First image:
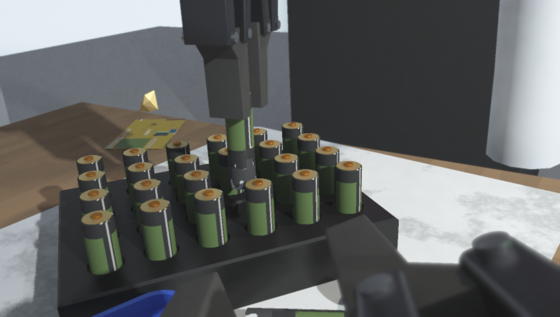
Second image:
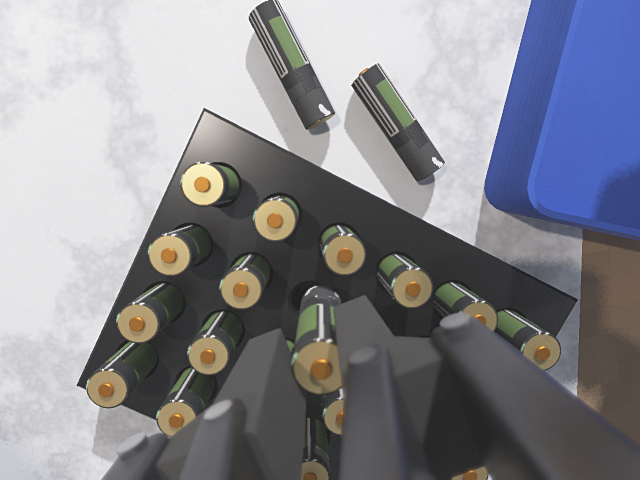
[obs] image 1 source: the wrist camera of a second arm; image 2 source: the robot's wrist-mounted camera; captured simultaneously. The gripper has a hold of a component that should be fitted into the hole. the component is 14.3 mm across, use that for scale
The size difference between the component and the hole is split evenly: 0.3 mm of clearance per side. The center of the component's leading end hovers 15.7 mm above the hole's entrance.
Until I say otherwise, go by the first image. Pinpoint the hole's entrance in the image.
[245, 206]
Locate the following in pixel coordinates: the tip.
[243, 184]
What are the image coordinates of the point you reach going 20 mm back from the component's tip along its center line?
[240, 149]
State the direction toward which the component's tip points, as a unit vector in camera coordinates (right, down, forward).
[0.03, 0.94, 0.34]
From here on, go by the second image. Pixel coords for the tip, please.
[320, 304]
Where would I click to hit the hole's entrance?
[309, 301]
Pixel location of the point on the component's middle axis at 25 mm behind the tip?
[321, 329]
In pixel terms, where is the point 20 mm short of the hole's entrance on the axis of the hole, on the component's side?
[310, 317]
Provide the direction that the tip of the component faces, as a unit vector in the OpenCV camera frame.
[0.00, -0.14, 0.99]
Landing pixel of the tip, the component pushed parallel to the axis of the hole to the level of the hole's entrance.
[319, 293]
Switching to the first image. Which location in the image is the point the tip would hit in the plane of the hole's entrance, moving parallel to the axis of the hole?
[245, 210]
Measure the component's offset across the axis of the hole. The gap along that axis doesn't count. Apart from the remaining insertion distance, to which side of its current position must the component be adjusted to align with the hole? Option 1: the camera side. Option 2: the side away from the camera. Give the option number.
2
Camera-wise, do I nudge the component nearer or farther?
farther
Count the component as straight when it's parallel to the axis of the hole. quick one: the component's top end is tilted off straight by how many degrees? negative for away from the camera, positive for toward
-2°
